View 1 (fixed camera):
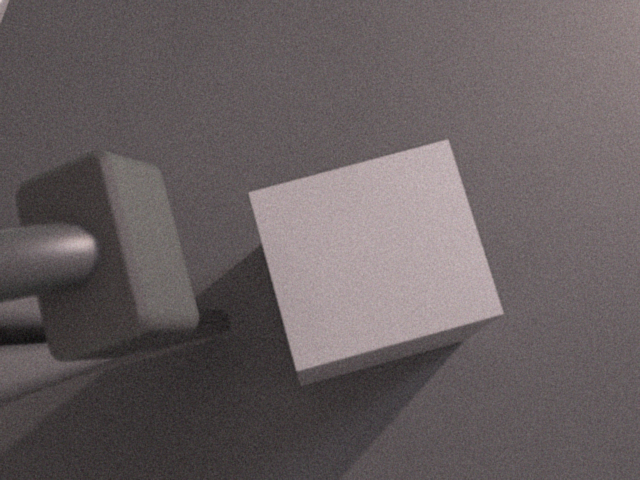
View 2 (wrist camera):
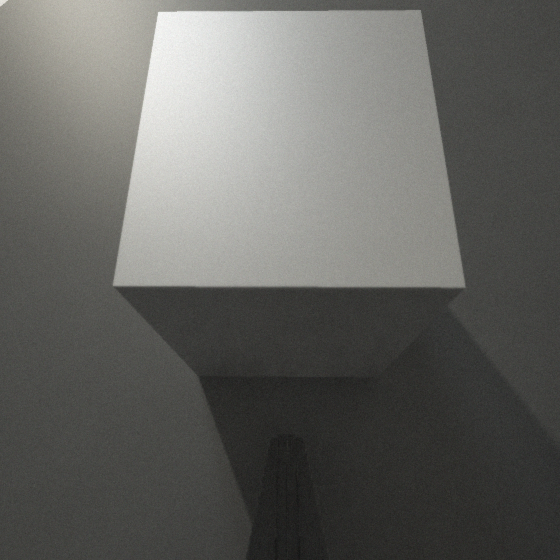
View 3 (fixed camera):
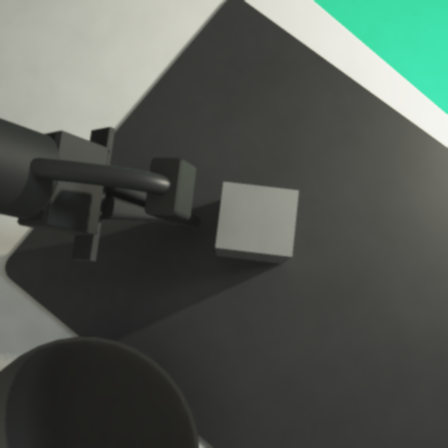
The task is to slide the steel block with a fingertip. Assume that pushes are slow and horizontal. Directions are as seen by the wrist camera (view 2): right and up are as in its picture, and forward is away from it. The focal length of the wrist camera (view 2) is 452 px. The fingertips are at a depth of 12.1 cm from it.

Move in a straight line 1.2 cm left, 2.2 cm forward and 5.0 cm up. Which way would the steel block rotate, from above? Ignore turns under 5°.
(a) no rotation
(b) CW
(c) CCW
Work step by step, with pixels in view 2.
The push goes from (287, 462) to (247, 275).
In view 2, it goes mostly up.
The center of mass is at (288, 227). Projected to the push's height, it's at (287, 267).
The push's line passes left of the center of mass.
Pushing up, left of the center of mass, turns it clockwise.
Answer: b

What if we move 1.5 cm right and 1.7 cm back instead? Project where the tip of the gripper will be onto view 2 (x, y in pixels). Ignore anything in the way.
(353, 491)

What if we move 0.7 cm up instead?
(287, 436)

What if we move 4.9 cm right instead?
(470, 462)

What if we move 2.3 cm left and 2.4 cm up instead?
(202, 373)
